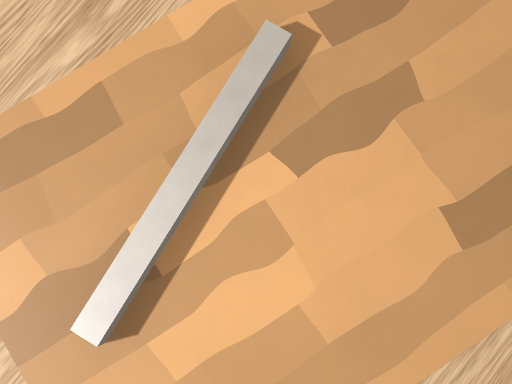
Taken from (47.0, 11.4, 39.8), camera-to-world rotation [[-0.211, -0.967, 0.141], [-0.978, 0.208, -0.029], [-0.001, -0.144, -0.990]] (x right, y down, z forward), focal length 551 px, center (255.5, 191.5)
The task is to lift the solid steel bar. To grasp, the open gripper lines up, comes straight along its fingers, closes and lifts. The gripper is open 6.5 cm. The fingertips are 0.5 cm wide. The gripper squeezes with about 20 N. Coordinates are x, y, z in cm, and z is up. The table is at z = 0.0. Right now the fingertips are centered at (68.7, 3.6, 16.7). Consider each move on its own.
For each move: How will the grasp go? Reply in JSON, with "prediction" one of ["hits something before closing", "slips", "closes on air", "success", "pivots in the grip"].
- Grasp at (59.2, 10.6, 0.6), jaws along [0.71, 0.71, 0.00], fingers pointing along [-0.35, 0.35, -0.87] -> {"prediction": "pivots in the grip"}
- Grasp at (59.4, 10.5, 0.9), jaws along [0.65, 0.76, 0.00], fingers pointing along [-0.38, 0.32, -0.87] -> {"prediction": "pivots in the grip"}
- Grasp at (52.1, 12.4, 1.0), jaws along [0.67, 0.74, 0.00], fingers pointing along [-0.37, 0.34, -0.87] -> {"prediction": "hits something before closing"}
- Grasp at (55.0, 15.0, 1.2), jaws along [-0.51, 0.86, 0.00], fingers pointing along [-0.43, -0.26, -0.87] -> {"prediction": "hits something before closing"}
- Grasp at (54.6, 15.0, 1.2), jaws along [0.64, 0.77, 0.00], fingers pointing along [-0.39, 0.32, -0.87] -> {"prediction": "success"}
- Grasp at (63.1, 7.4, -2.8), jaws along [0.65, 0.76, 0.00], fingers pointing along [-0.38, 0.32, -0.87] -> {"prediction": "hits something before closing"}
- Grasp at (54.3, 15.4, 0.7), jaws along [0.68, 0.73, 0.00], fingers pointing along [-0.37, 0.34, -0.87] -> {"prediction": "success"}
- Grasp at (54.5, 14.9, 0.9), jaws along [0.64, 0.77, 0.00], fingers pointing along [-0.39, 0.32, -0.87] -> {"prediction": "success"}
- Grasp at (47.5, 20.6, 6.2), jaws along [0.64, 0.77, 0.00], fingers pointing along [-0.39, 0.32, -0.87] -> {"prediction": "closes on air"}
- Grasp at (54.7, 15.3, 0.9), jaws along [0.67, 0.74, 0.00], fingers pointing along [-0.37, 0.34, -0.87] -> {"prediction": "success"}
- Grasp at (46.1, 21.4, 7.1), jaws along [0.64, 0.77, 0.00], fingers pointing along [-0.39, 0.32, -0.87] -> {"prediction": "closes on air"}
